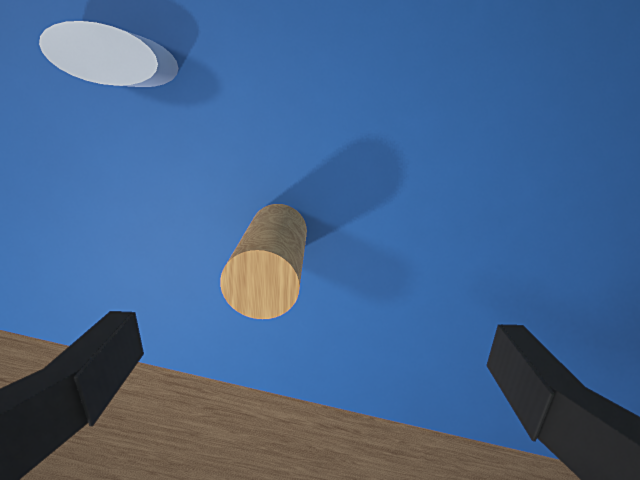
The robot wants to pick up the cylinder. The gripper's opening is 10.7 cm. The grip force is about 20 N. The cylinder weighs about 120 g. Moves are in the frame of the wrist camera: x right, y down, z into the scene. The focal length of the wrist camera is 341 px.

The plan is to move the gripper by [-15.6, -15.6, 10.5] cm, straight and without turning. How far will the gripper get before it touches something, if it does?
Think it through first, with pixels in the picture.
Path of the gripper's tip: [316, 339] to [62, 35]
Height above the table: 20.2 cm to 4.8 cm
Nothing is in the way.
Answer: All the way

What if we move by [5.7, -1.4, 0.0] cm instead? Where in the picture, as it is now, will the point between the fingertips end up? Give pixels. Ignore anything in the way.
[503, 293]

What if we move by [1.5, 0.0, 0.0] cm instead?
[364, 338]
